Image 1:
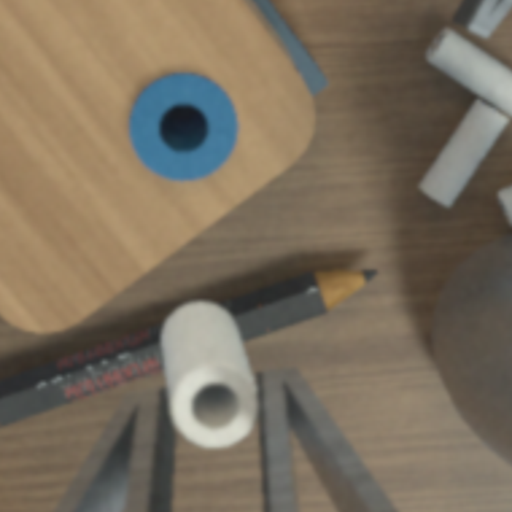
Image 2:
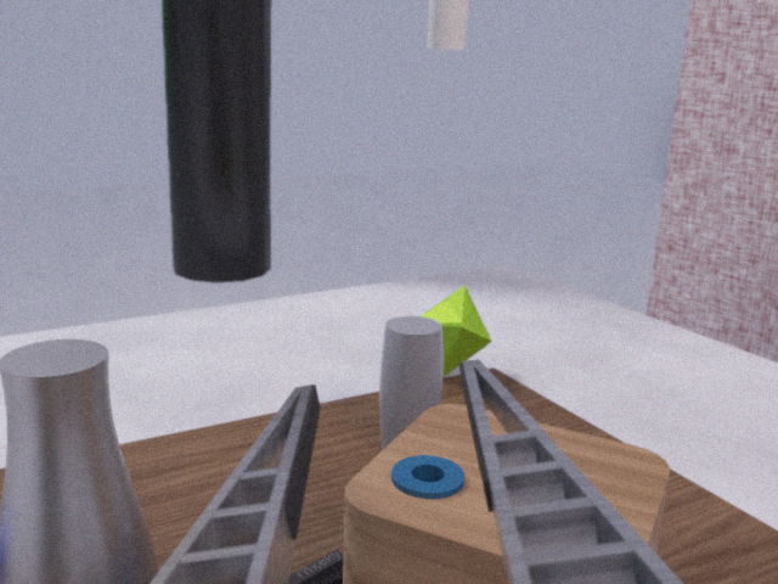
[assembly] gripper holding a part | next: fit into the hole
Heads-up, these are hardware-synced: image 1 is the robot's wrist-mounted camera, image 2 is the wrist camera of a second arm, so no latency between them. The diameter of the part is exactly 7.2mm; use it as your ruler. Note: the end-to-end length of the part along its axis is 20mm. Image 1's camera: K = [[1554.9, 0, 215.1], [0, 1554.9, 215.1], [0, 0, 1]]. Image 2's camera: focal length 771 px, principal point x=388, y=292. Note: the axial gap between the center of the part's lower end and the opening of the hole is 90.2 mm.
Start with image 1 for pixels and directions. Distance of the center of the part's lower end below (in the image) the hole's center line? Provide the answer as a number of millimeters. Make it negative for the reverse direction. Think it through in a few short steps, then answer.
Tip at x=200, y=339, hole at x=183, y=128
Gap along the axis ≈ 90.2 mm
Pushed straight in, it lands at x=185, y=141
Its miss has a component of 13.0 px toward the bottom of the picture
Scale that way ≈ 6.57 px/mm
Offset = 13.0 / 6.57 = 2.0 mm
Final answer: +2.0
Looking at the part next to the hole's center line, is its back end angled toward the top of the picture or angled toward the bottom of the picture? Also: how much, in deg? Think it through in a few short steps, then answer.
Tip at x=200, y=339
20 mm back along its center line: x=214, y=404
If it were straight, that would be at x=206, y=420
The difference has a component of 15.9 px toward the top of the picture
At about 11.58 px/mm, that's 15.9 / 11.58 = 1.4 mm
Its back end leans asin(1.4 / 20) = 4° that way, so its tip points toward the bottom of the picture
Final answer: 4° up
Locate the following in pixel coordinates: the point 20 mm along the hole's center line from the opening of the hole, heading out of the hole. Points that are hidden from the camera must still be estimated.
x=185, y=157
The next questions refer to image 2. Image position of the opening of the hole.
x=428, y=473
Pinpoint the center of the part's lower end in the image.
x=446, y=48
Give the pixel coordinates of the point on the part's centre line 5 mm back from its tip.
x=447, y=20
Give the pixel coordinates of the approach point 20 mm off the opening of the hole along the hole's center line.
x=432, y=390
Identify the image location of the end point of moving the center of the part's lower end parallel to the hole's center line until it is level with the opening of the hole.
x=422, y=469
